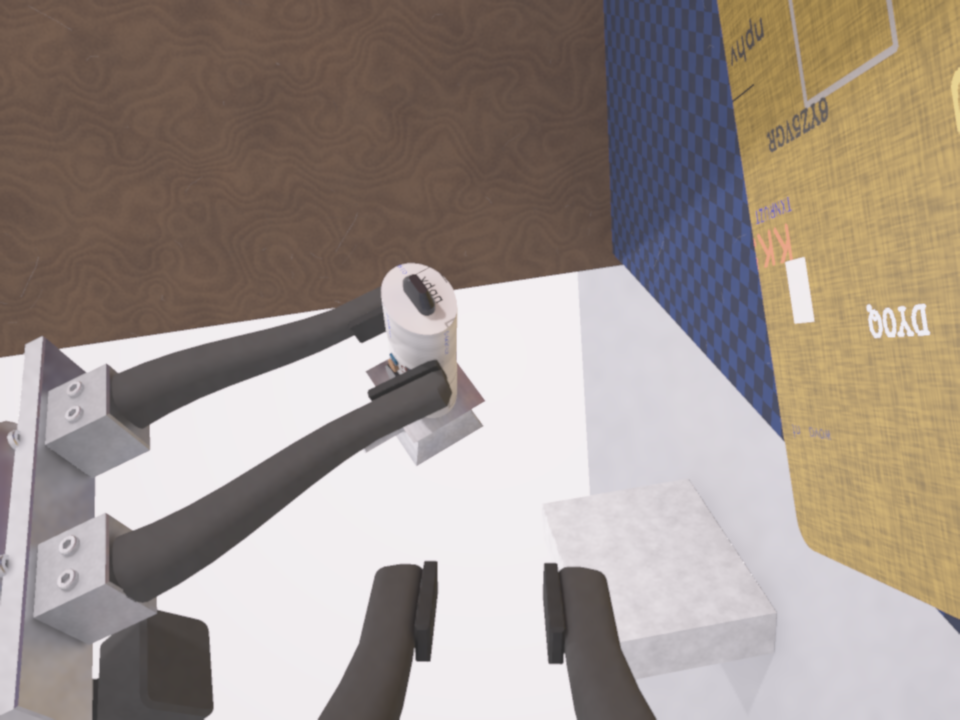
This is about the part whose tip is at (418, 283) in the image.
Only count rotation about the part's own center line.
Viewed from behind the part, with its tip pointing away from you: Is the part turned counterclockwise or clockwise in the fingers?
clockwise

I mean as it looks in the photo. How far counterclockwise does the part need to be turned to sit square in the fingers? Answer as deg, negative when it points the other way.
-16.7

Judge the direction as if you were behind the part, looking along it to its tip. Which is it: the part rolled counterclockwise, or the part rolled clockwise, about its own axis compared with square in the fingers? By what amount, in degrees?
clockwise, 16.7°

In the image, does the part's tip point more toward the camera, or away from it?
toward
